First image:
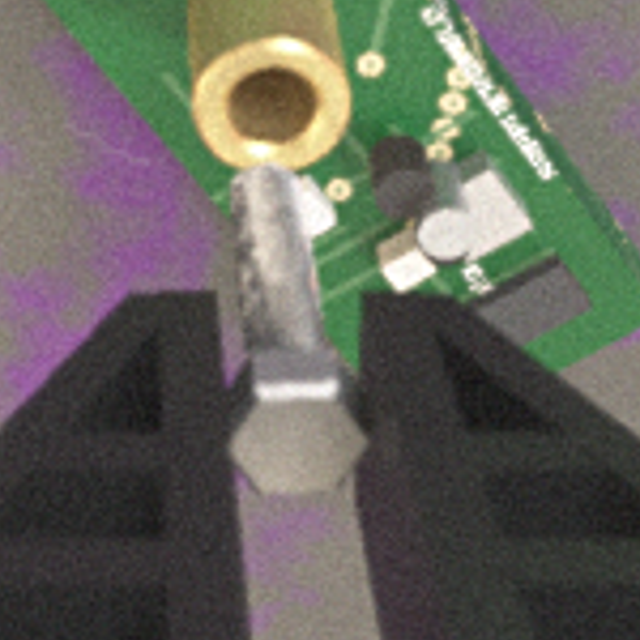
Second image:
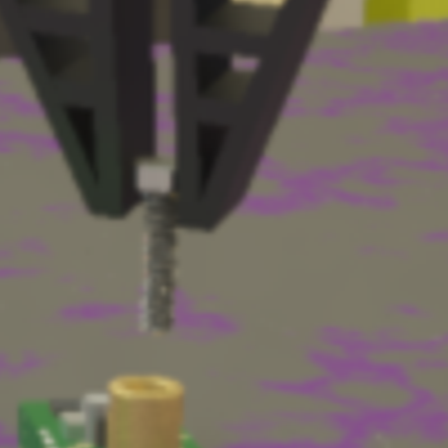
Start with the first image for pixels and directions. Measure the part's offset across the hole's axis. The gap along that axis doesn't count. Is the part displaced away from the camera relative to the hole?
Yes

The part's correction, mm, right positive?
1 mm

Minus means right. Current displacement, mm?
1 mm

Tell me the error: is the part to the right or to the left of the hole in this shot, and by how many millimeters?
To the left, 1 millimeter
